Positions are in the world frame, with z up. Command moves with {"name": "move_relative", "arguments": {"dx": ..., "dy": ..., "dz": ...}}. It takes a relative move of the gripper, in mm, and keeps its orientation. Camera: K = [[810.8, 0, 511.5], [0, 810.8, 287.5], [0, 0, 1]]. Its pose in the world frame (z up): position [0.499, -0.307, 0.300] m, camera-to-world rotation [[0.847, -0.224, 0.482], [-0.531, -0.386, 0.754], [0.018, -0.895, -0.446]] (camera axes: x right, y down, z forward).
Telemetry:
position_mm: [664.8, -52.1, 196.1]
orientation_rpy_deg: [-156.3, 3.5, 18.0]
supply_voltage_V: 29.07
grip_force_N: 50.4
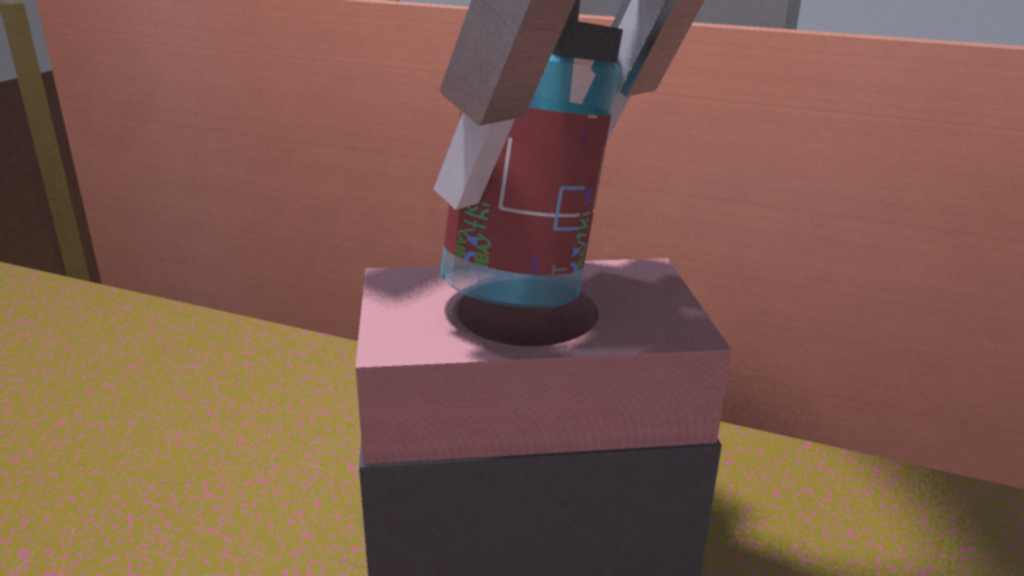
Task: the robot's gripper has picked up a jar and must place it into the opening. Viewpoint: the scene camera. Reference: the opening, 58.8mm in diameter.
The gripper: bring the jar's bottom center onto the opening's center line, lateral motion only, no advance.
{"name": "move_relative", "arguments": {"dx": 7.1, "dy": -3.2, "dz": 0.0}}
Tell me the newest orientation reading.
[-156.3, 3.5, 18.0]
